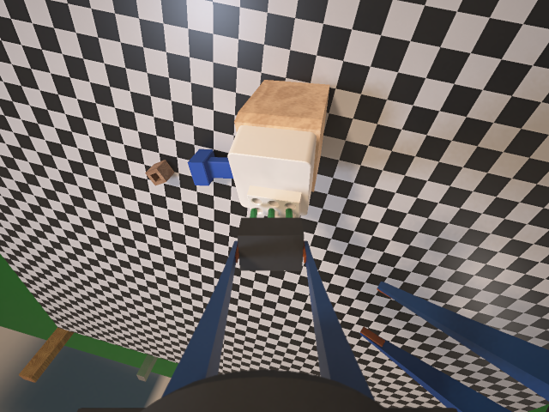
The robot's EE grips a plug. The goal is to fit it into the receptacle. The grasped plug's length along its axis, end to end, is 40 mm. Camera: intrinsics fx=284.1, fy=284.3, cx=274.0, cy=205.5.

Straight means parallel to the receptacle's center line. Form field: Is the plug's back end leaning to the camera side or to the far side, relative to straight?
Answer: The back end leans 31° to the camera side.

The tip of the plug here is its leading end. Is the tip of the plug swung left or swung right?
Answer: It's swung left.

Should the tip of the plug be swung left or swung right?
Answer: It should be swung right.

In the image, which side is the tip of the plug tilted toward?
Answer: Left
